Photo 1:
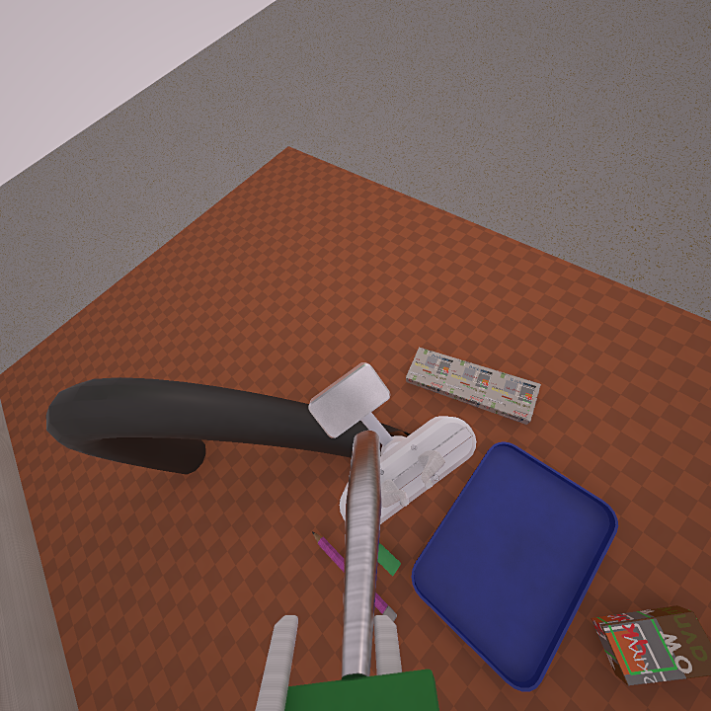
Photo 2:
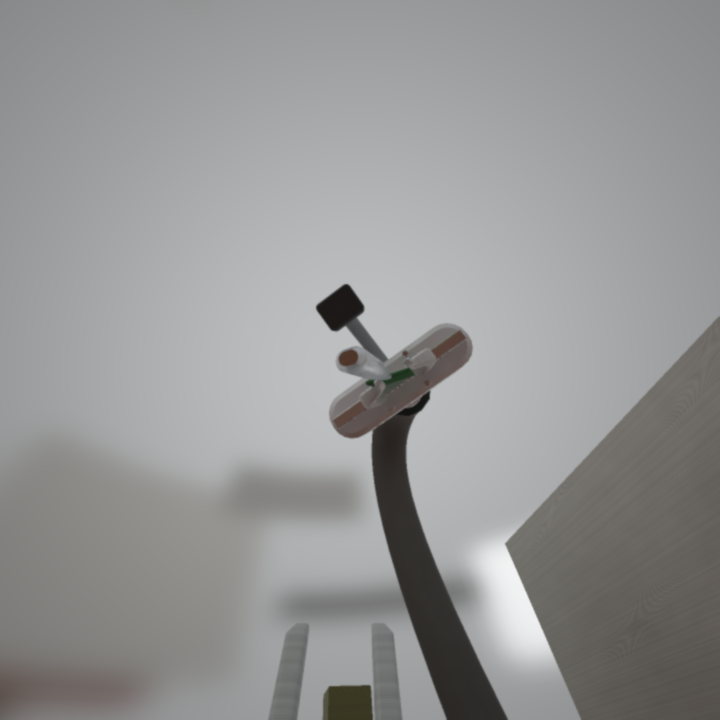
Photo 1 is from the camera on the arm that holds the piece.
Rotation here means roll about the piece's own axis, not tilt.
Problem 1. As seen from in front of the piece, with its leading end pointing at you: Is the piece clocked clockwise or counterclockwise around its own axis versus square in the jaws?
Clockwise

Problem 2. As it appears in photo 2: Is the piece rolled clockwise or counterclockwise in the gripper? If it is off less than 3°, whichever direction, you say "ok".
Clockwise

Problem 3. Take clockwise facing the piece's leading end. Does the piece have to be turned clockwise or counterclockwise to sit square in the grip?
Counterclockwise
